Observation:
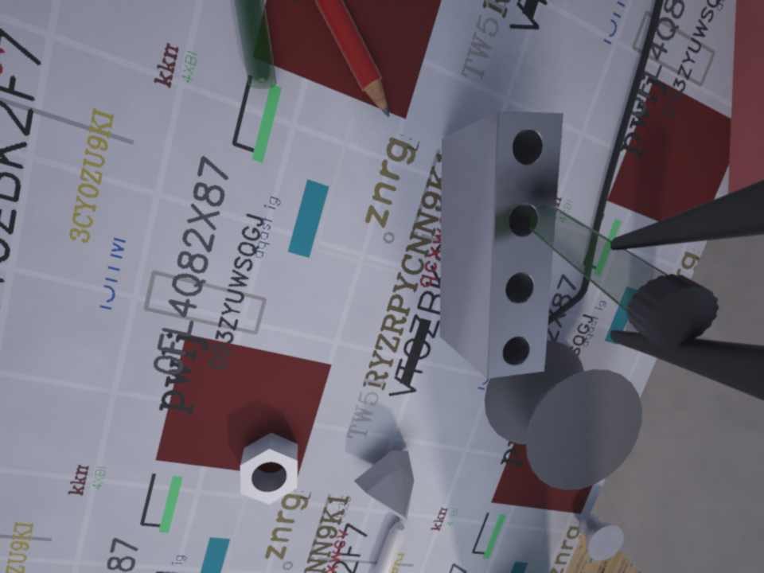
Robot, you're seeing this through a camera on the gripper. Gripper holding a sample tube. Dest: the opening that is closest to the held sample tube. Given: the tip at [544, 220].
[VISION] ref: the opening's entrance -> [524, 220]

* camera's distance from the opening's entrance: 18.5 cm
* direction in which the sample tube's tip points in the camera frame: [-0.02, -0.46, 0.89]
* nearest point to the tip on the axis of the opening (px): [537, 220]
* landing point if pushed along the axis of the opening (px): [530, 219]
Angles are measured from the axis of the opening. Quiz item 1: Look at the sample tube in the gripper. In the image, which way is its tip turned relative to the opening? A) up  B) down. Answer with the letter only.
A
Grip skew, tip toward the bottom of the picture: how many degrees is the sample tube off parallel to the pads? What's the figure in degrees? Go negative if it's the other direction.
-27
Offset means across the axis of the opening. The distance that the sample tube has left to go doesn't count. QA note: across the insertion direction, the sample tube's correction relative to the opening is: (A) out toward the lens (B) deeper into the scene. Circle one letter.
A
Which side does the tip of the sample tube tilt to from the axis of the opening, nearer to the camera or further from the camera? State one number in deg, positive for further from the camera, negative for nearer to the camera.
10
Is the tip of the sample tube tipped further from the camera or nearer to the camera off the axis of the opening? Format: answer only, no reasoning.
further
